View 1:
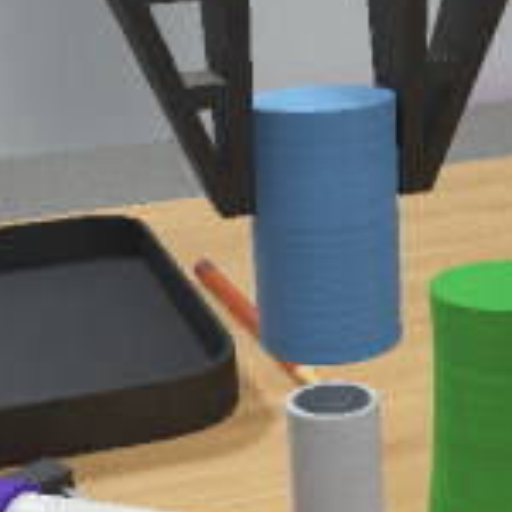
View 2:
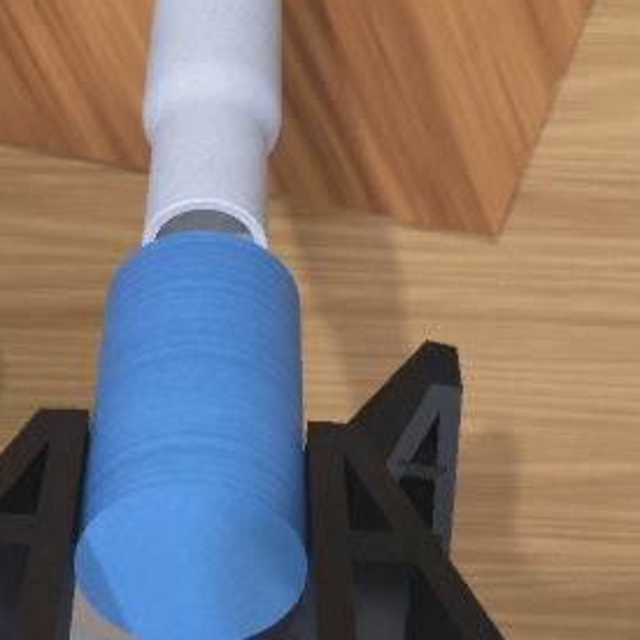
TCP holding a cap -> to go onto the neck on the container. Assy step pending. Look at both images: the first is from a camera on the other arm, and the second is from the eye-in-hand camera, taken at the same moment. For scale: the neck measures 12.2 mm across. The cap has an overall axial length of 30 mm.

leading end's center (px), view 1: [330, 339]
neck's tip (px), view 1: [332, 398]
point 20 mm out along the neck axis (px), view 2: [196, 397]
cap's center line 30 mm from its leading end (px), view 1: [318, 101]

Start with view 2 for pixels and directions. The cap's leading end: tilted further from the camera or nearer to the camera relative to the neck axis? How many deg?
further, 0.3 degrees
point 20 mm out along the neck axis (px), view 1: [324, 249]
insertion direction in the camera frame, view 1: [0.05, 0.94, 0.34]
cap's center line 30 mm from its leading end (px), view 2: [191, 563]
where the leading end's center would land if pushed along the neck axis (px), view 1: [333, 398]
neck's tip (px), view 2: [204, 250]
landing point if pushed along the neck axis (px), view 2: [206, 249]
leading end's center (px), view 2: [203, 305]
